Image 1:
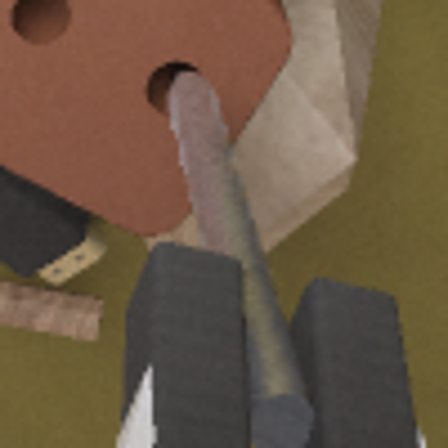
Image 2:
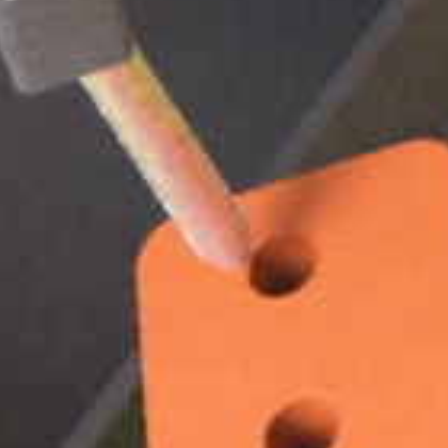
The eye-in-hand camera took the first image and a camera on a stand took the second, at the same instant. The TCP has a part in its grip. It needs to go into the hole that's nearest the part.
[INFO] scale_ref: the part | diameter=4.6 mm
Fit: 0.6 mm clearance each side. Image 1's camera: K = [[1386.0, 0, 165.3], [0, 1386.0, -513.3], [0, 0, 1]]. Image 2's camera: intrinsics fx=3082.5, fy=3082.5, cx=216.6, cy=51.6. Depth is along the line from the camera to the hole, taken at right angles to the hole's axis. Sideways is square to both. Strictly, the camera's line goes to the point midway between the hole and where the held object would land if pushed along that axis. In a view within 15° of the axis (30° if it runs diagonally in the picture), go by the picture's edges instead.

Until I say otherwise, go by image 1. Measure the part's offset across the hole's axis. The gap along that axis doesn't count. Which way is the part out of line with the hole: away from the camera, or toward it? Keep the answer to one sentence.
It is out of line toward the camera.
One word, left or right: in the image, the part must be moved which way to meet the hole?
left
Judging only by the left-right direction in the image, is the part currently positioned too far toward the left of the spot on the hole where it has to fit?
No
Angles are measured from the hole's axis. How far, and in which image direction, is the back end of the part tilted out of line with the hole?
3° to the right
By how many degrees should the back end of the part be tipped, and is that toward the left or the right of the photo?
3°, toward the left.
